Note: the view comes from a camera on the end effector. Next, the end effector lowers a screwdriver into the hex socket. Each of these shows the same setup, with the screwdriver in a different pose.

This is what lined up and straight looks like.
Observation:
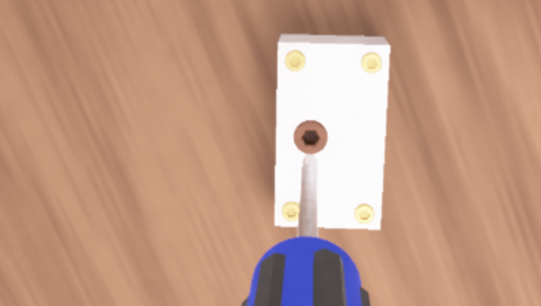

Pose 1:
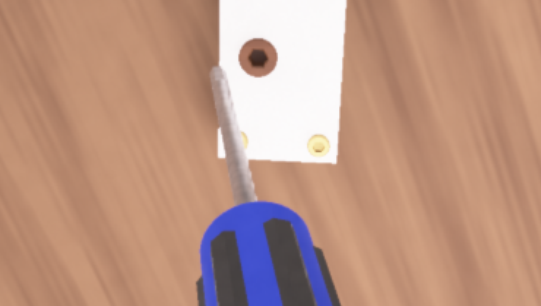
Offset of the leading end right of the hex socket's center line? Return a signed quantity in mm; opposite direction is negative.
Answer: -10.7
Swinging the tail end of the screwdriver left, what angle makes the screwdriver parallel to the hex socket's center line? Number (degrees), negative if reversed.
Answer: 11.5
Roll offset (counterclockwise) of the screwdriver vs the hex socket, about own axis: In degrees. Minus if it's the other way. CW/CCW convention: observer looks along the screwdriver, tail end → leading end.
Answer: 6.3
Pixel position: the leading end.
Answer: [217, 72]
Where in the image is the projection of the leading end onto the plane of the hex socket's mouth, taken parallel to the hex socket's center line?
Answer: [220, 67]
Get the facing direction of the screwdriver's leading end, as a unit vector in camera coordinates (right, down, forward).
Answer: [-0.16, -0.44, 0.88]

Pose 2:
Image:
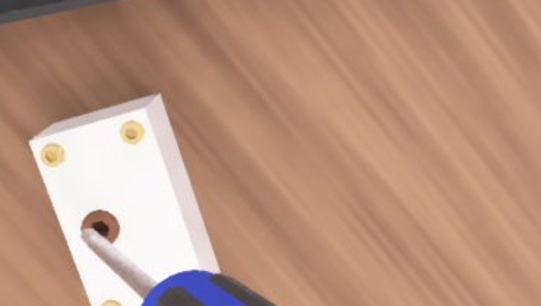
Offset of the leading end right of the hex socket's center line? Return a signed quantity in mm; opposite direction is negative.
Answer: -0.7
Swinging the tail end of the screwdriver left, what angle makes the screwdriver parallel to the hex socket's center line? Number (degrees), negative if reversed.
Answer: 28.6
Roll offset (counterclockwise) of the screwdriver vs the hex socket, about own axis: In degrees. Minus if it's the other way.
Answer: -17.7
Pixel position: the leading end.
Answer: [87, 235]
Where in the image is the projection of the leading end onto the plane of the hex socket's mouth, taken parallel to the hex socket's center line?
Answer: [96, 224]
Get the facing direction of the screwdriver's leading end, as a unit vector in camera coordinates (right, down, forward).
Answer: [-0.45, -0.07, 0.89]
